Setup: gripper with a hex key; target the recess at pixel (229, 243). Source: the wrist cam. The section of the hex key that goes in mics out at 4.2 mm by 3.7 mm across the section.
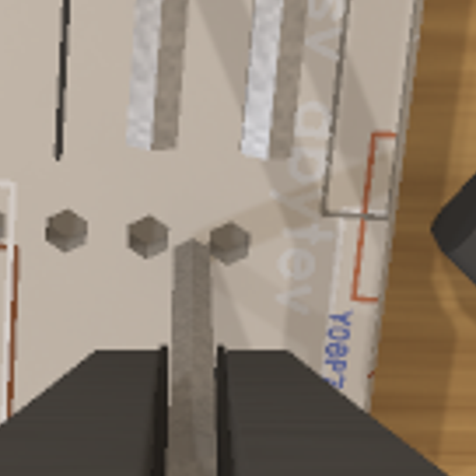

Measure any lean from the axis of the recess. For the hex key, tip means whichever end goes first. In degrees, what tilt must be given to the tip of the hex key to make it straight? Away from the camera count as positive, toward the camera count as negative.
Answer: +3.1°
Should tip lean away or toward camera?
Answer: away
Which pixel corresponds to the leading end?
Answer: (191, 256)
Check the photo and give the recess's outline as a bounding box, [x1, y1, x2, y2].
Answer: [208, 222, 250, 264]
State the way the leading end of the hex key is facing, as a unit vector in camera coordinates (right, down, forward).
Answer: [0.00, -0.38, 0.93]
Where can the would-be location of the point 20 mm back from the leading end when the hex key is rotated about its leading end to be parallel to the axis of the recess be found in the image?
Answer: (191, 327)
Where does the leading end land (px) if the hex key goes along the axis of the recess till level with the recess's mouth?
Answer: (191, 252)
